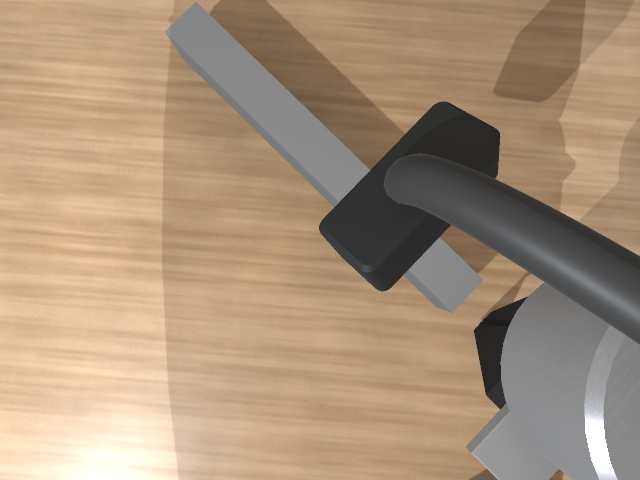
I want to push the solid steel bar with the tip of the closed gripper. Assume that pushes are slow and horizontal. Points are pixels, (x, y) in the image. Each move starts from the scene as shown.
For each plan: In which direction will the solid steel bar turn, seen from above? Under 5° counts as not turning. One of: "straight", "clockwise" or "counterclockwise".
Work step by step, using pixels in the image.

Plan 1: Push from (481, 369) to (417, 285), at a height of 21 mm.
Center of mass: (320, 160)
The line of the push goes through the center of mass.
That leaves almost no lever to turn it.
Answer: straight

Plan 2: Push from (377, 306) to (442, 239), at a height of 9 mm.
Center of mass: (320, 160)
Looking along the push, its line passes 77 mm right of the center of mass.
Pushing on the right turns it counterclockwise.
Answer: counterclockwise

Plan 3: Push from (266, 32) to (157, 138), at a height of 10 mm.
Center of mass: (320, 160)
Looking along the push, its line passes 74 mm right of the center of mass.
Pushing on the right turns it counterclockwise.
Answer: counterclockwise

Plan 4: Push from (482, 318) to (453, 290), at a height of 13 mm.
Center of mass: (320, 160)
The line of the push goes through the center of mass.
That leaves almost no lever to turn it.
Answer: straight

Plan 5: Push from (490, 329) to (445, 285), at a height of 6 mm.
Center of mass: (320, 160)
The line of the push goes through the center of mass.
That leaves almost no lever to turn it.
Answer: straight
